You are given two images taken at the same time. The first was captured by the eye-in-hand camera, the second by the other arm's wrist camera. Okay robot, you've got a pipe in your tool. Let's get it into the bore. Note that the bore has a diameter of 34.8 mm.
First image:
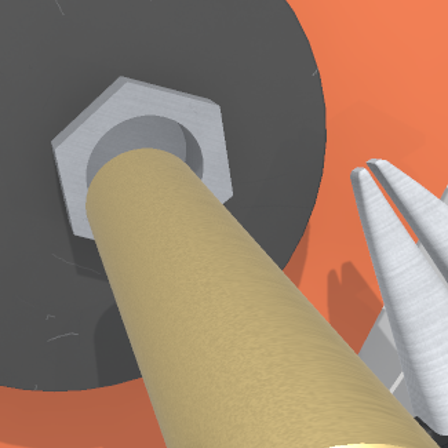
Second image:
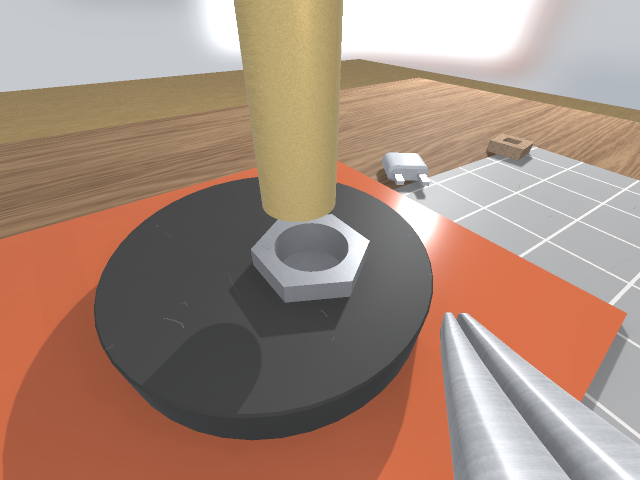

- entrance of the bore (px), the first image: (144, 172)
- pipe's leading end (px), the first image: (142, 203)
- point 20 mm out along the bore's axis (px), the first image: (160, 193)
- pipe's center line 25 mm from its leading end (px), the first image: (160, 233)
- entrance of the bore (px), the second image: (311, 245)
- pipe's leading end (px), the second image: (299, 201)
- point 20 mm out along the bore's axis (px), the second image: (311, 209)
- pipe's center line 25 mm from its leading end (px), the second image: (296, 142)
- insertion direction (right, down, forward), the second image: [-0.02, 0.77, 0.64]
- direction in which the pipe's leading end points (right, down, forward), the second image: [0.00, 0.80, 0.60]
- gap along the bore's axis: 22.6 mm
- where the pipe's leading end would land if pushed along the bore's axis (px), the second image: (300, 242)
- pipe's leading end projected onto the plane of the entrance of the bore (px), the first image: (125, 179)
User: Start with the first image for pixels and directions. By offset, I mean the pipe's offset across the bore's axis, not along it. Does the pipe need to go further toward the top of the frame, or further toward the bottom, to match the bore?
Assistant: Further toward the top
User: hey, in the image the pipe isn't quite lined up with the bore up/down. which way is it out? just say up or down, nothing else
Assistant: down
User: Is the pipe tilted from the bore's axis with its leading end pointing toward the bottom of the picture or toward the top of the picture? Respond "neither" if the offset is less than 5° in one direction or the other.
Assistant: neither
